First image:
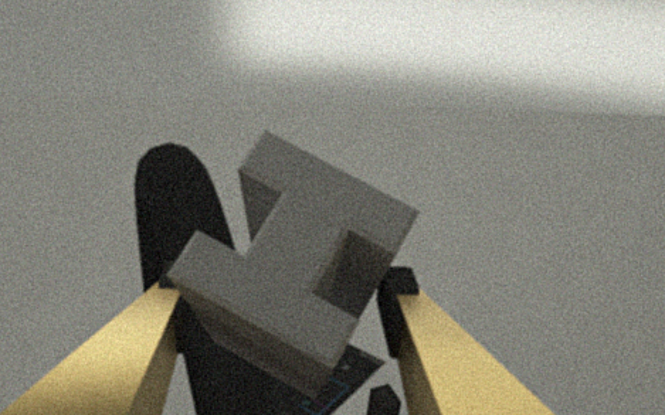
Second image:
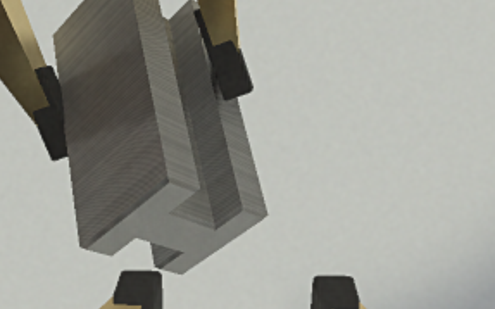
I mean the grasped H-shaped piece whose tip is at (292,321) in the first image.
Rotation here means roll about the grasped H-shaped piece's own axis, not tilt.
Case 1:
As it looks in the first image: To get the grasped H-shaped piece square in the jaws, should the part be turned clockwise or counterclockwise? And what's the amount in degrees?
Counterclockwise, 28.5°
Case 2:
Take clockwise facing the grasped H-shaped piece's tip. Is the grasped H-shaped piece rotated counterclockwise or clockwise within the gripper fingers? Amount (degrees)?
Counterclockwise, 28.5°
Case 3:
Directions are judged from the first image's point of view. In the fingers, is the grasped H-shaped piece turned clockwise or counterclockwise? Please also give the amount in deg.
Clockwise, 28.5°
